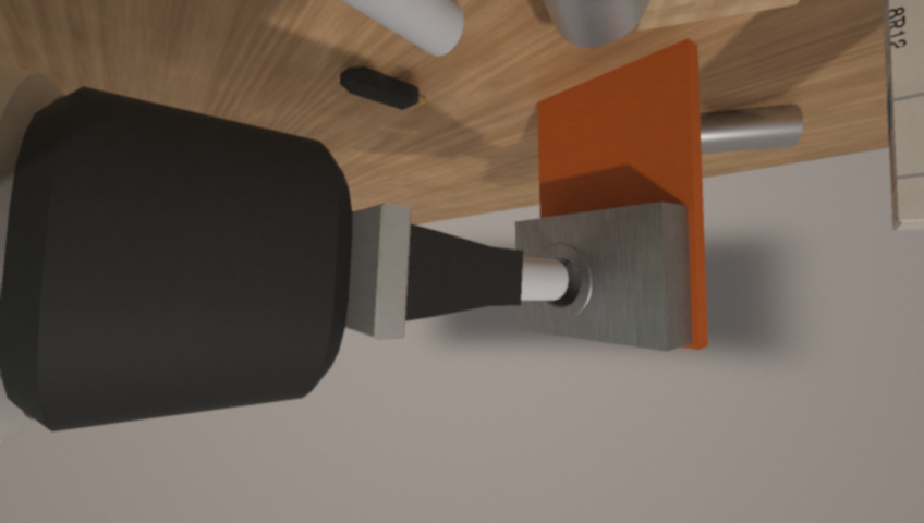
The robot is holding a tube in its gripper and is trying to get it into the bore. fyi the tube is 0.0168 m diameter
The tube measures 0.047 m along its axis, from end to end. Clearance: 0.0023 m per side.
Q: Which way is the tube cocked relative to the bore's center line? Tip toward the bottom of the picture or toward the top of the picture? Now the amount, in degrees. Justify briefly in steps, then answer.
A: Tip at (551, 279)
10 mm back along its center line: (534, 278)
If it were straight, that would be at (535, 280)
The difference has a component of 1.8 px toward the top of the picture
At about 2.53 px/mm, that's 1.8 / 2.53 = 0.7 mm
Its tail end leans asin(0.7 / 10) = 4° that way, so its tip points toward the bottom of the picture
Answer: 4 degrees down
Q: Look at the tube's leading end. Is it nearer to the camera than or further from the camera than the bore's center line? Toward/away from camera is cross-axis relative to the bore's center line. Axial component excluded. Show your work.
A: Tip at (551, 279), bore at (558, 281)
Gap along the axis ≈ 10.4 mm
Pushed straight in, it lands at (567, 278)
Its miss has a component of 9.4 px nearer to the camera
Scale that way ≈ 1.89 px/mm
Offset = 9.4 / 1.89 = 5.0 mm
Answer: nearer
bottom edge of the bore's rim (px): (560, 306)
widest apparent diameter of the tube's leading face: 41 px
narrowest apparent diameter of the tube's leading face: 31 px
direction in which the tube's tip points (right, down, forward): [0.81, 0.06, 0.59]
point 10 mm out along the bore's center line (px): (543, 282)
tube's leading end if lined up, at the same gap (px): (542, 282)
